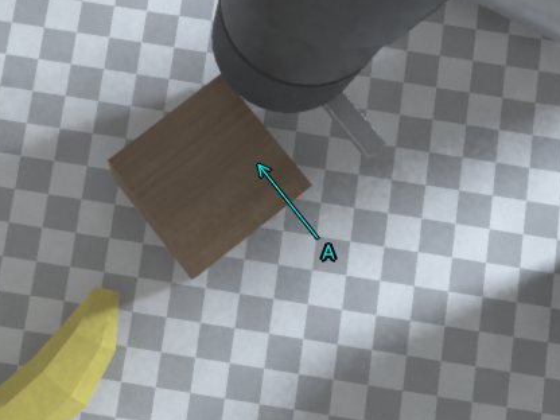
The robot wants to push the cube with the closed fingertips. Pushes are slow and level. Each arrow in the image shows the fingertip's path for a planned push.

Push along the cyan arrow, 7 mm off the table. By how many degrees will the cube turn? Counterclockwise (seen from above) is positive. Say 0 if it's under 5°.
32
